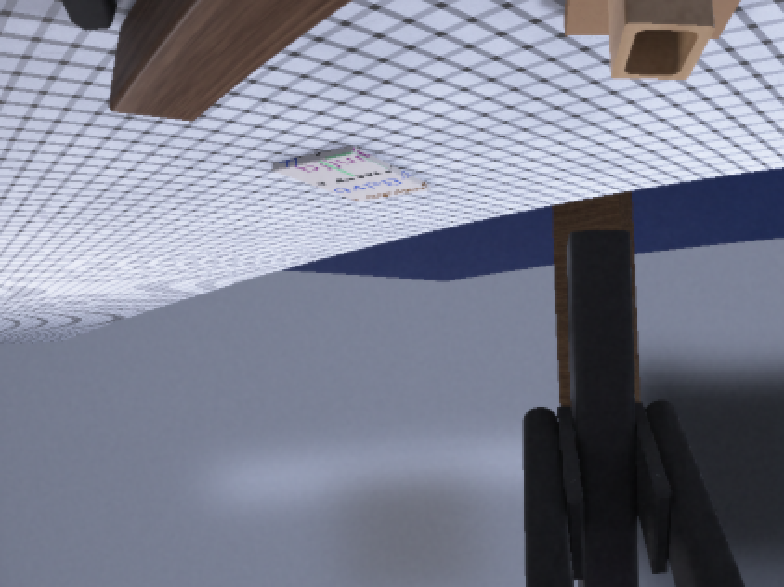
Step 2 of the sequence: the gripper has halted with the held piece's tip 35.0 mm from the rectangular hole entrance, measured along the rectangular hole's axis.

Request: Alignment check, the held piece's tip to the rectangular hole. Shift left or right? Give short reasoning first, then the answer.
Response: Tip at (596, 240), rectangular hole at (659, 54)
Gap along the axis ≈ 35.0 mm
Pushed straight in, it lands at (589, 54)
Its miss has a component of 70.2 px left
Scale that way ≈ 5.56 px/mm
Offset = 70.2 / 5.56 = 12.6 mm
=> right

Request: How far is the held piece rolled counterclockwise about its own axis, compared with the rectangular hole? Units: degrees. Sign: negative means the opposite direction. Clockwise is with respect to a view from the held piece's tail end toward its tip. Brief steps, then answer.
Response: Across its tip, its midline runs from (568, 240) to (624, 240)
Matched to the rectangular hole, that would run from (568, 240) to (624, 240)
So it's rolled about 0°
=> 0

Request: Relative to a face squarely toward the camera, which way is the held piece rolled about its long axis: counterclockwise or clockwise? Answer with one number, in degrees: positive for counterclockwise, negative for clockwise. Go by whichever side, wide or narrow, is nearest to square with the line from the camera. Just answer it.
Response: -5

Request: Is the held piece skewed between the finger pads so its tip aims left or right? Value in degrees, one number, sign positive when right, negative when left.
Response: 1

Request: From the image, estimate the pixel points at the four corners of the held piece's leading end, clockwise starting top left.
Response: (570, 231), (631, 230), (618, 248), (565, 249)

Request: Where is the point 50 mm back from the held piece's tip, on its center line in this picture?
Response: (605, 529)

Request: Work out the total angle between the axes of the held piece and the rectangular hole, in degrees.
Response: 1°
